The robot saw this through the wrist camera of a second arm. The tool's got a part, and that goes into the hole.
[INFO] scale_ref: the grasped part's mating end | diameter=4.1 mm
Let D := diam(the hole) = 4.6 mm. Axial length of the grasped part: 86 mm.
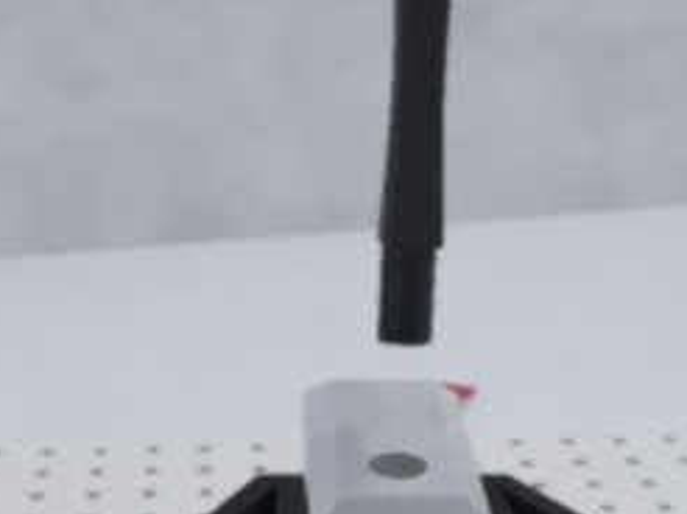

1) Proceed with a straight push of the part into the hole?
Not yet. Tilt the part's tail end 14° closer to the camera, pivoting on its leading end. Then slide it straight in.
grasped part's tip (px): x=404, y=342
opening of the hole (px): x=398, y=465
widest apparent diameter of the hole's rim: 59 px
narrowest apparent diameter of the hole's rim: 26 px
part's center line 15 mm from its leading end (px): x=415, y=130
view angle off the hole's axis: 63°
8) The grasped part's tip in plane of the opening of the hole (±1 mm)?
no
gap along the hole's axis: 0.010 m
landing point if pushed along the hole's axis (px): x=397, y=465
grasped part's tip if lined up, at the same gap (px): x=404, y=342
